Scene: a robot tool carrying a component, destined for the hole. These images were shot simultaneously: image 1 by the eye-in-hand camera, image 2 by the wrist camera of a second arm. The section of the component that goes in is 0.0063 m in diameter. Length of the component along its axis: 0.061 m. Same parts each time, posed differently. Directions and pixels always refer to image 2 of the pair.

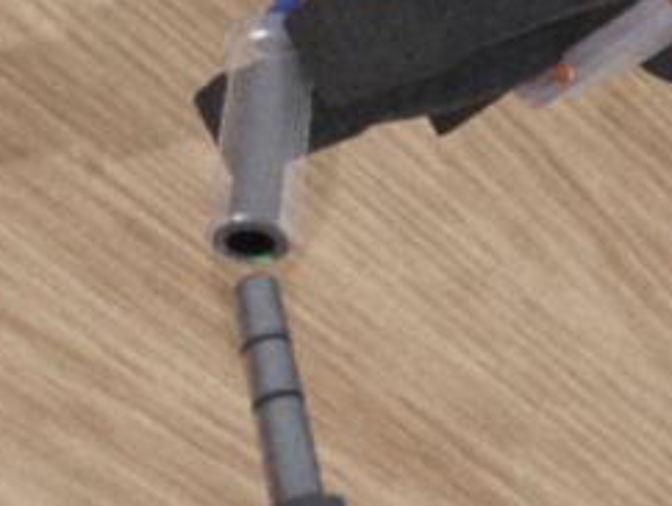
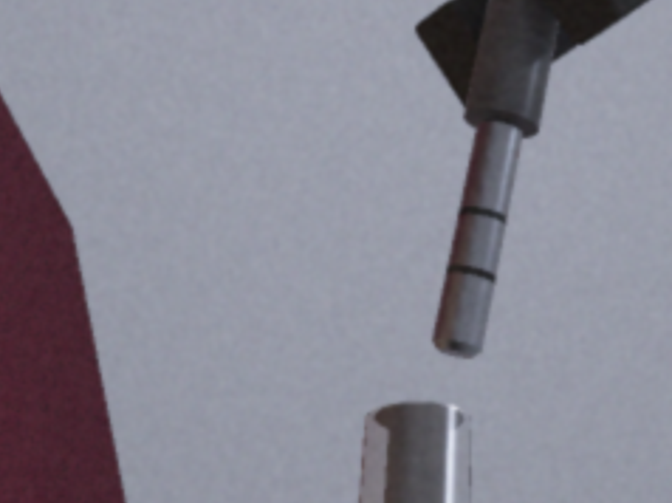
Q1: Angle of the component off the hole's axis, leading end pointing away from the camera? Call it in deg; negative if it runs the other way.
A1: 13

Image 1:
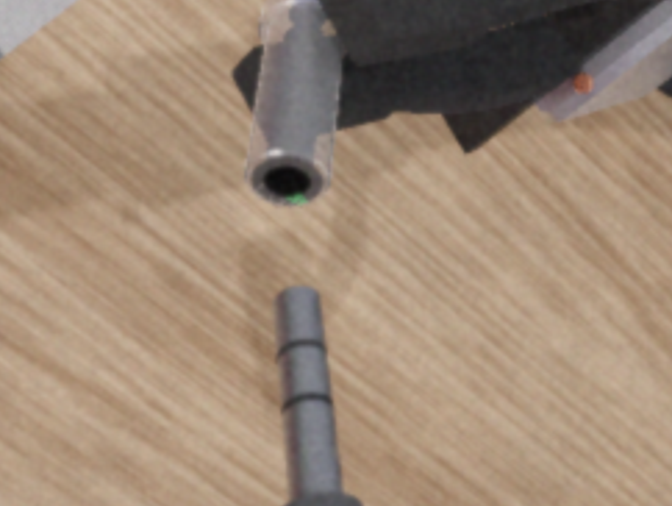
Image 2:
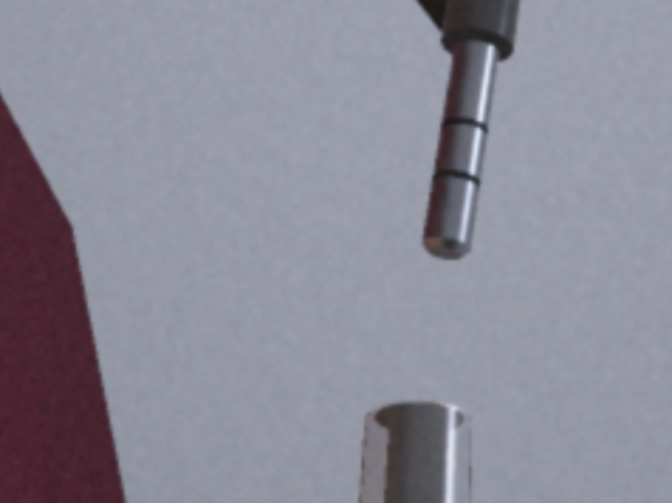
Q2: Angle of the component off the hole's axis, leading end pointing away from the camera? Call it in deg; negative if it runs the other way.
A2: 8
